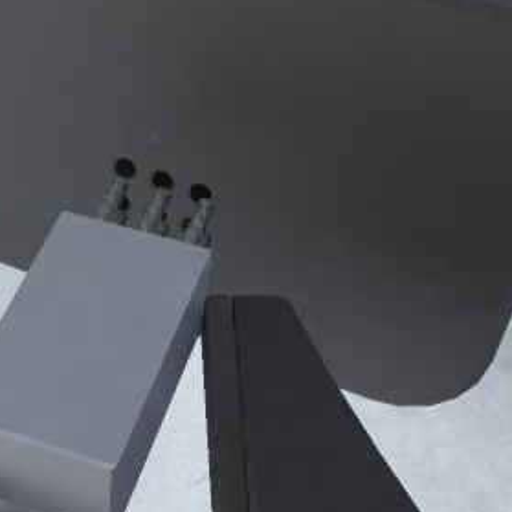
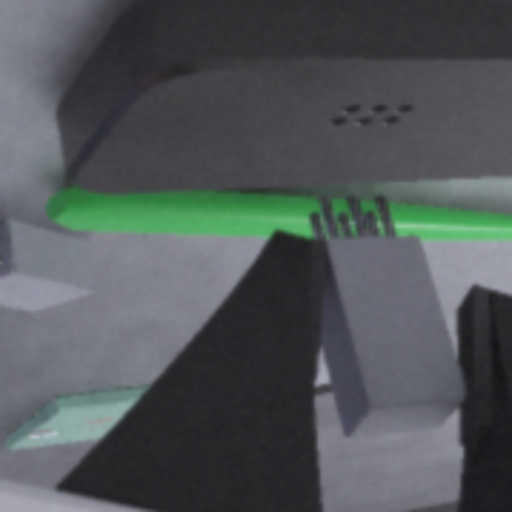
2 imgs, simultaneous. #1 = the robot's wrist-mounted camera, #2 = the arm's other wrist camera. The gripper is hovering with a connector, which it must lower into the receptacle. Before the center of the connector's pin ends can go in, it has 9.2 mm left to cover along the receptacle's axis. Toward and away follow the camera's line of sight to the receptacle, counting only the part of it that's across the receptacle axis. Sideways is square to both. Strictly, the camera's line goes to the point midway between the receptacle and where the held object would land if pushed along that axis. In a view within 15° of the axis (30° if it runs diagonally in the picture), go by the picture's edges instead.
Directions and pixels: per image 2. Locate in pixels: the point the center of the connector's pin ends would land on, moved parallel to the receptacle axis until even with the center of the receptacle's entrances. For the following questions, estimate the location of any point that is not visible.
(331, 132)
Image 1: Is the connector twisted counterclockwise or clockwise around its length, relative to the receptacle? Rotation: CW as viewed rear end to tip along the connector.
counterclockwise
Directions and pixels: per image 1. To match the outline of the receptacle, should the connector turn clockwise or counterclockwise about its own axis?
clockwise
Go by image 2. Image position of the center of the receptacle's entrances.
(371, 115)
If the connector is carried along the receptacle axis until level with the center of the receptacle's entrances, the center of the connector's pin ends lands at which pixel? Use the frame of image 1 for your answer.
(199, 160)
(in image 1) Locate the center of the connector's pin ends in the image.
(162, 210)
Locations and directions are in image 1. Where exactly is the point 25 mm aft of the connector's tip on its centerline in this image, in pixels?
(42, 455)
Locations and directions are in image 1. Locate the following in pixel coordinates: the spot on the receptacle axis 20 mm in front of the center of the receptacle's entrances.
(66, 319)
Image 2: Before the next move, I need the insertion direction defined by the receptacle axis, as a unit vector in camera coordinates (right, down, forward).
[-0.22, -0.94, 0.25]
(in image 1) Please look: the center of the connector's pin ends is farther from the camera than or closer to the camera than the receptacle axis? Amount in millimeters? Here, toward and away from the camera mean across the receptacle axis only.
closer, 5.7 mm
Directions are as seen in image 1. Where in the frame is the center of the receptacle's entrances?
(158, 199)
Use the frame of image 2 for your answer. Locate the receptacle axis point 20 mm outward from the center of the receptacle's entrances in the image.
(408, 280)
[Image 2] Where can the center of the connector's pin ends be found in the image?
(346, 206)
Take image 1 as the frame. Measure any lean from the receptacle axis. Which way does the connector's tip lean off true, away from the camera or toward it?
Toward
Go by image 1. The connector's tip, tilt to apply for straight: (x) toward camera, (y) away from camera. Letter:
y
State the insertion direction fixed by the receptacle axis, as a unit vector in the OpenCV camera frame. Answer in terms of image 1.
[0.40, -0.48, 0.78]
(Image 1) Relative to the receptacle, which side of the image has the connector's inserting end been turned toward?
Left
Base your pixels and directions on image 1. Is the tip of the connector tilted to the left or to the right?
The tip is tilted to the left.
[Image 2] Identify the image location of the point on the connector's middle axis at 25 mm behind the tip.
(402, 402)
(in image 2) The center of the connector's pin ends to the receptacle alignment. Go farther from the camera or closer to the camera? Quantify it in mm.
closer, 2.8 mm
